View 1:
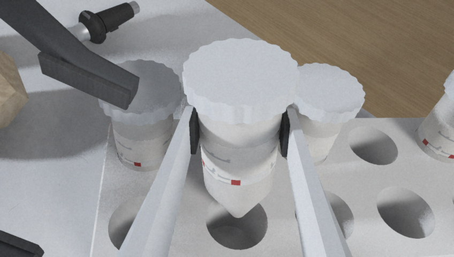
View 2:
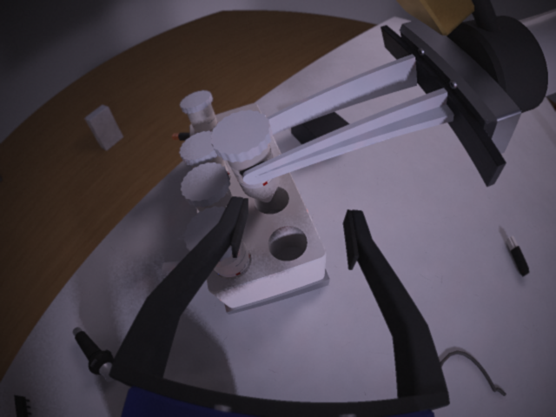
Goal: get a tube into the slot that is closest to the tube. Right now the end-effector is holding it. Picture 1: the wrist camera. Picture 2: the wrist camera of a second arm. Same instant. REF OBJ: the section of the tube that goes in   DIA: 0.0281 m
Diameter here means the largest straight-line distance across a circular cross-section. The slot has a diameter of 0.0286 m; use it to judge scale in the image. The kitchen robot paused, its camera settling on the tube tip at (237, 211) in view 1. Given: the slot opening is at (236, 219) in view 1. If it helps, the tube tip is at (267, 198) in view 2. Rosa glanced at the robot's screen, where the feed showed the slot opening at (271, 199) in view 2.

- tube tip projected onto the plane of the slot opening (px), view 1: (237, 213)
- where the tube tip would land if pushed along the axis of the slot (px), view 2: (267, 200)
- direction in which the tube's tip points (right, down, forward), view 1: [0.02, 0.71, 0.71]
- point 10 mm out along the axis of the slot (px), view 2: (269, 191)
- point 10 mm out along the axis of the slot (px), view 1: (239, 208)
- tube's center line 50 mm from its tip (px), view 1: (239, 134)
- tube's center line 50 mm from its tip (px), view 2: (251, 160)
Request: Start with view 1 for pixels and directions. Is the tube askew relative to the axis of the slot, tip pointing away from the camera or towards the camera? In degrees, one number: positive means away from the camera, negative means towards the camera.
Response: -1
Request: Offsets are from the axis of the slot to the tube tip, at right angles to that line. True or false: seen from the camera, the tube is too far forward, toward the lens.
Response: False
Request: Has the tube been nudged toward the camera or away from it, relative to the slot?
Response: Away from it
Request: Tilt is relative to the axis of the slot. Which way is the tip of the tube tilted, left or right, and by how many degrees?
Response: Right, 8 degrees
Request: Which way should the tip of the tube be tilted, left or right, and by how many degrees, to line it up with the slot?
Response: Left, 8 degrees
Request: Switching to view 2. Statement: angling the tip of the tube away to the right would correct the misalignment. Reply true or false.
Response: false
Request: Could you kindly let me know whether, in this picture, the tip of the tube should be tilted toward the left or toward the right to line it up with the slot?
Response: The tip should be tilted toward the left.
